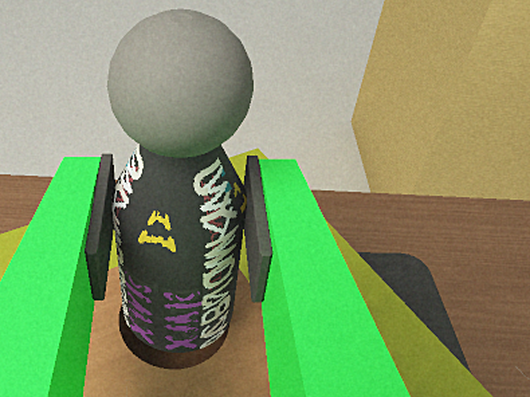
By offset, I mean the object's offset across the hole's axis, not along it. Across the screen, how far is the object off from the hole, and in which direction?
1 mm to the right

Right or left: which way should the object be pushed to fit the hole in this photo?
It should be pushed to the left.

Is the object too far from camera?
Yes

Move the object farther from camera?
No
